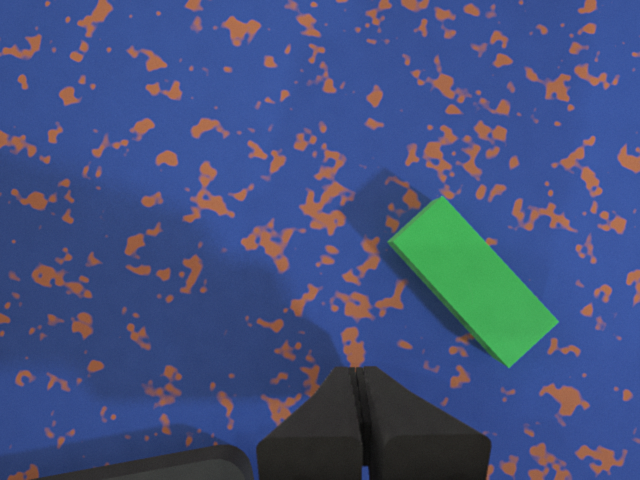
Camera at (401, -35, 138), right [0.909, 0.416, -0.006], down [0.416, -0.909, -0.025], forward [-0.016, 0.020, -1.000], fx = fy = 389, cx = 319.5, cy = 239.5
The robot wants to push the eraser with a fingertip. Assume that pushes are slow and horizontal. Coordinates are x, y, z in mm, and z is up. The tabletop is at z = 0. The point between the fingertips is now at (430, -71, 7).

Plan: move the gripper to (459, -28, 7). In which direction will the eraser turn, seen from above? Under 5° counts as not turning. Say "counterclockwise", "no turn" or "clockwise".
counterclockwise

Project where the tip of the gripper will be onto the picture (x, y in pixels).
(487, 303)
